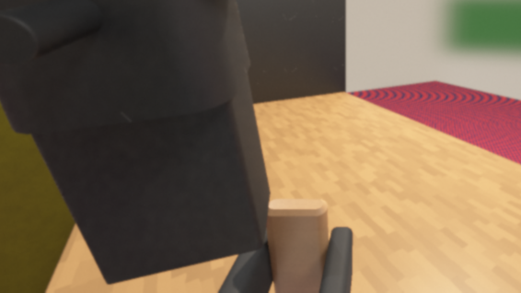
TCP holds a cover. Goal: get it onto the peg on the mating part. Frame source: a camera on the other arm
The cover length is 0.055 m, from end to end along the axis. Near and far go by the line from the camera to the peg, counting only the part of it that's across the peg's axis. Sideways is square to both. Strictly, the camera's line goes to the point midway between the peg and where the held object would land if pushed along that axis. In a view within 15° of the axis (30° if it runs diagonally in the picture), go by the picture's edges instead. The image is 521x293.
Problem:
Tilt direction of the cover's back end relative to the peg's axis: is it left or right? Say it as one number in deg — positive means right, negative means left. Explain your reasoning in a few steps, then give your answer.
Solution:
Leading end at (200, 231)
30 mm back along its center line: (143, 49)
If it were straight, that would be at (159, 48)
The difference has a component of 16.3 px left
At about 10.17 px/mm, that's 16.3 / 10.17 = 1.6 mm
Its back end leans asin(1.6 / 30) = 3° that way, so its leading end points right
=> -3
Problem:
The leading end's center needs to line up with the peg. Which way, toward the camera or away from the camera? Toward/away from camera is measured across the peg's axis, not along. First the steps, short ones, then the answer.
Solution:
Leading end at (200, 231), peg at (295, 204)
Gap along the axis ≈ 3.7 mm
Pushed straight on, it lands at (204, 248)
Its miss has a component of 12.3 px toward the camera
Scale that way ≈ 4.41 px/mm
Offset = 12.3 / 4.41 = 2.8 mm
=> Away
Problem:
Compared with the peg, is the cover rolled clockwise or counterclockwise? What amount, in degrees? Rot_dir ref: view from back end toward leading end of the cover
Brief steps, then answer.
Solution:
Across its leading end, its midline runs from (127, 247) to (267, 217)
Matched to the peg, that would run from (136, 234) to (264, 228)
So it's rolled about 13° counterclockwise
=> Counterclockwise, 13 degrees
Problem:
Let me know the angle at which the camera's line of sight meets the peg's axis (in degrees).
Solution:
46 degrees
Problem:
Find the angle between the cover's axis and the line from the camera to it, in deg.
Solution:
48 degrees
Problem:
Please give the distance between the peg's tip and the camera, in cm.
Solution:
6.7 cm
